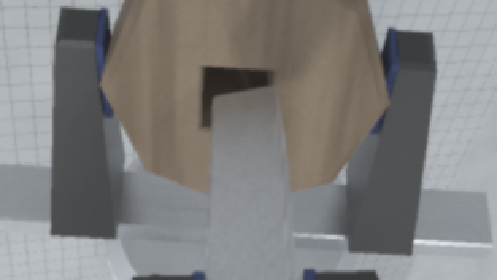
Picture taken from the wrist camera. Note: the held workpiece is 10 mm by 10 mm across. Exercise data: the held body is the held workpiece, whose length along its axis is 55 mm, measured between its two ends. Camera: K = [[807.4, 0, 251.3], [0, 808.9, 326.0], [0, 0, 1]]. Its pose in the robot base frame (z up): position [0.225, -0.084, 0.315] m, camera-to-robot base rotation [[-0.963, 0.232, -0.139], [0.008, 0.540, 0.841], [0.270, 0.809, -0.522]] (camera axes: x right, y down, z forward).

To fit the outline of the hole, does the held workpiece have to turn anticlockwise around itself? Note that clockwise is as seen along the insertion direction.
no

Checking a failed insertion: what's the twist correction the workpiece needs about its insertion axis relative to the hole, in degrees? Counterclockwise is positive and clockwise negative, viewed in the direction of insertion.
-15°

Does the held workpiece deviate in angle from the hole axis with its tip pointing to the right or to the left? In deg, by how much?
1 degree left

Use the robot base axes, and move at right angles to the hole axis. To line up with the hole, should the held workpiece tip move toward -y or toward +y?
+y

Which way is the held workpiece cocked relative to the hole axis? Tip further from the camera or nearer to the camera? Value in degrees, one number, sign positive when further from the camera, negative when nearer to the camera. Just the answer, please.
4

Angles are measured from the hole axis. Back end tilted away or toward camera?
toward

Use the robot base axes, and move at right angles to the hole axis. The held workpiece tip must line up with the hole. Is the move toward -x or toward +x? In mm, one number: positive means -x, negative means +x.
-2

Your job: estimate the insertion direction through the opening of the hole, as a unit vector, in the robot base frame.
[-0.27, 0.15, -0.95]

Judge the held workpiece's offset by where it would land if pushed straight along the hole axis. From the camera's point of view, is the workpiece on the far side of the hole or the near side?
The near side

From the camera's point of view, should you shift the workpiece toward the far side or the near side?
The far side

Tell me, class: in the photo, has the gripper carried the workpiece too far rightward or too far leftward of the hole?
It has carried it too far rightward.

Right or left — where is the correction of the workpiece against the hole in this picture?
Left

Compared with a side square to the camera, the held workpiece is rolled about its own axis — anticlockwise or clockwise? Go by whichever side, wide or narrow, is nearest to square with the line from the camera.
anticlockwise

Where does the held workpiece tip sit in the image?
(249, 119)

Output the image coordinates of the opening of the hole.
(236, 101)

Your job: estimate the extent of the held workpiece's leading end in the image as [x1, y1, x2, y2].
[211, 85, 286, 152]

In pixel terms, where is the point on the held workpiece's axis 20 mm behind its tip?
(251, 193)

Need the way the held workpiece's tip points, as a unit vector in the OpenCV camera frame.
[-0.02, -0.70, 0.72]

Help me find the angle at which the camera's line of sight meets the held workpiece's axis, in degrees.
30

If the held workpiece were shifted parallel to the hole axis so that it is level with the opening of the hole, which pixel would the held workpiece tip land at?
(250, 83)

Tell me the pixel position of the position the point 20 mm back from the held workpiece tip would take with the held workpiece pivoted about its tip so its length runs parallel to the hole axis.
(248, 202)

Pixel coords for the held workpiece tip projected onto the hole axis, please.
(235, 137)
